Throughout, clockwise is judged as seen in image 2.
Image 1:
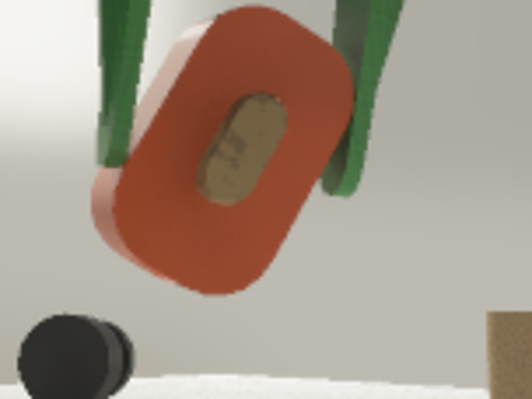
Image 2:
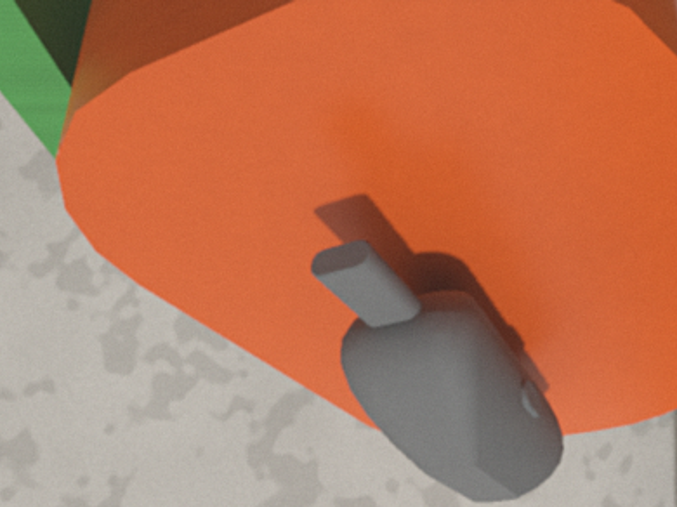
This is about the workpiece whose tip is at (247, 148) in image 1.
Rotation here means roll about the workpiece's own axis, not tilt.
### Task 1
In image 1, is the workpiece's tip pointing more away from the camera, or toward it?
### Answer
Toward

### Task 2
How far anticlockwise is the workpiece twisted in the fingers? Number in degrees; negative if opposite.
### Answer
+23

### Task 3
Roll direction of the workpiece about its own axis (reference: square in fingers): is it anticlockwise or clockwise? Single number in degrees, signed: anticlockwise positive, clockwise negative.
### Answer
+23
